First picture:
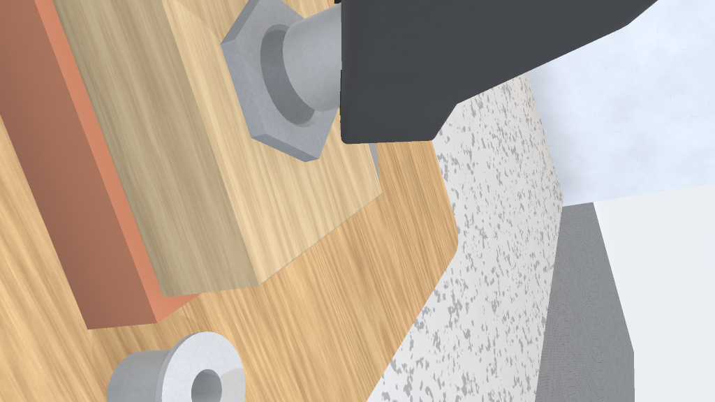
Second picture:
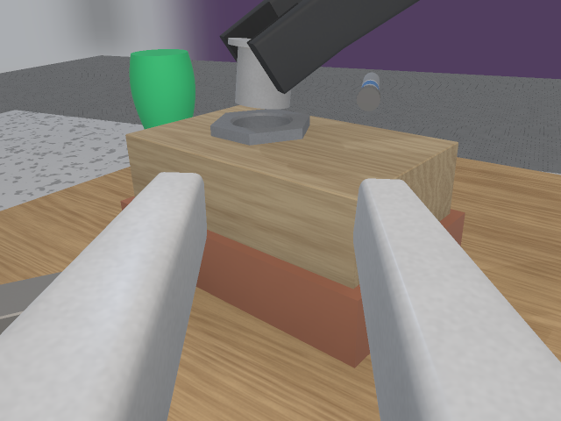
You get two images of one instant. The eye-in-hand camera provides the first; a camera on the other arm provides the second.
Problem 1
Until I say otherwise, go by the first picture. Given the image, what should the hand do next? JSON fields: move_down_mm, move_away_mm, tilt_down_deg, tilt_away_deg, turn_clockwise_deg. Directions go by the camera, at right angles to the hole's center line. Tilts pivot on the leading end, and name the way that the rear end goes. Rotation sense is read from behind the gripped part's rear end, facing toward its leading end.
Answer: {"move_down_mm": 0.5, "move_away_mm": 0.2, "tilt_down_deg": 3, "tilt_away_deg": 6, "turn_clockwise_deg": 0}
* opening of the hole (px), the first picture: (293, 76)
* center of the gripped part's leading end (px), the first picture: (314, 66)
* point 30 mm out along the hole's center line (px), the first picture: (406, 40)
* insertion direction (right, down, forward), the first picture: [-0.87, 0.16, 0.47]
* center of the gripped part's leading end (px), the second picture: (262, 103)
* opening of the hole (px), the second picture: (261, 120)
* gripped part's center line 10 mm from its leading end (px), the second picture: (264, 77)
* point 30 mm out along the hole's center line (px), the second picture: (258, 41)
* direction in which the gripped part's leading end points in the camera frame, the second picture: [-0.09, 0.93, 0.35]
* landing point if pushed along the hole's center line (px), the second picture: (263, 120)
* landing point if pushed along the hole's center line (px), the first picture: (292, 74)
